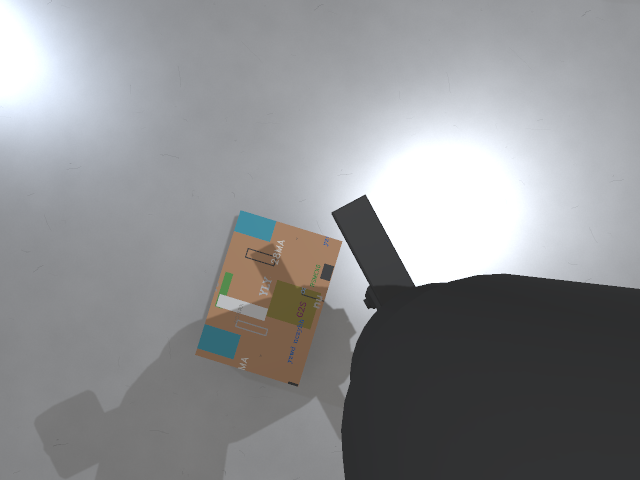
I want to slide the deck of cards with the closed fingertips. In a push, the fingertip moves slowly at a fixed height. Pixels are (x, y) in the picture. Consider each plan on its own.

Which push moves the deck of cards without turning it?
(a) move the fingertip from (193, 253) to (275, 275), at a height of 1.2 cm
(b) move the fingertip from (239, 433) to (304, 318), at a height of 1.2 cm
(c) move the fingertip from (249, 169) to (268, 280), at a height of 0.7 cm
(c)

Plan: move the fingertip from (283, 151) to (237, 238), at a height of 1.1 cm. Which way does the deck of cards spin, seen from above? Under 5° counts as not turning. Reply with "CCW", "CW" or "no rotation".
CCW

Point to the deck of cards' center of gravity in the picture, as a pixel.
(271, 295)

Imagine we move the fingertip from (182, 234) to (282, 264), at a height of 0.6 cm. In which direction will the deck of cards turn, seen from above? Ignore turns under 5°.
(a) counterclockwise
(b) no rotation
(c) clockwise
c

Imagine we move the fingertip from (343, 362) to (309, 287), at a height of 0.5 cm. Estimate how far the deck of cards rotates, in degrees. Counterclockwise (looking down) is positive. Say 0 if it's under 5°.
25

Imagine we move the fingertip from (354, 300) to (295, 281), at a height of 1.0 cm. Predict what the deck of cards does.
It slides, and turns counterclockwise by about 25° (seen from above).
